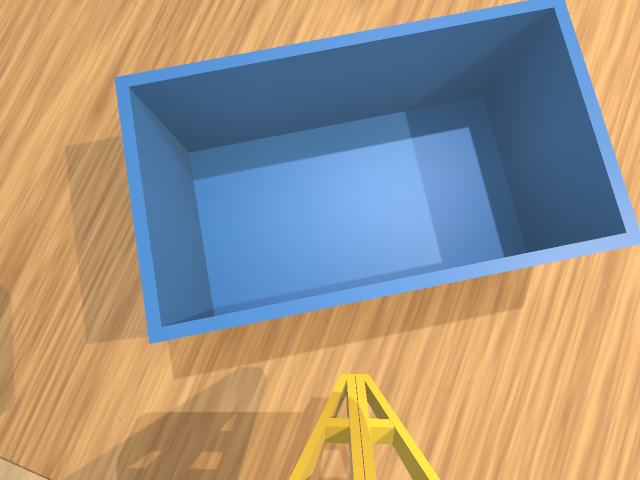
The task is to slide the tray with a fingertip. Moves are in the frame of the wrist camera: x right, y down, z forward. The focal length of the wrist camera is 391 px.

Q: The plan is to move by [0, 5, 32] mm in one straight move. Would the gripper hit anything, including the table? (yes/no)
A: no
